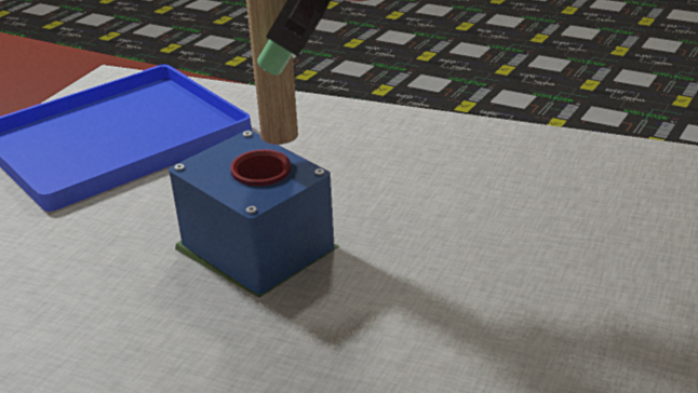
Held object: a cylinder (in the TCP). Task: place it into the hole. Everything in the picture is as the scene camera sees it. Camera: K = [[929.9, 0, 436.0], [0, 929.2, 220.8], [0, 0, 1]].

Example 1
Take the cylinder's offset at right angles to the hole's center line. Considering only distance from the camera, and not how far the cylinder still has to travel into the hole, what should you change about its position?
Move it closer to the camera
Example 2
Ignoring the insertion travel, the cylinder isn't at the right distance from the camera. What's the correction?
Bring it closer to the camera.
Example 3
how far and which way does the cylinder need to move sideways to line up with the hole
12.5 mm left
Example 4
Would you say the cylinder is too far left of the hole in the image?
No
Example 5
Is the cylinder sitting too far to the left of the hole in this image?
No
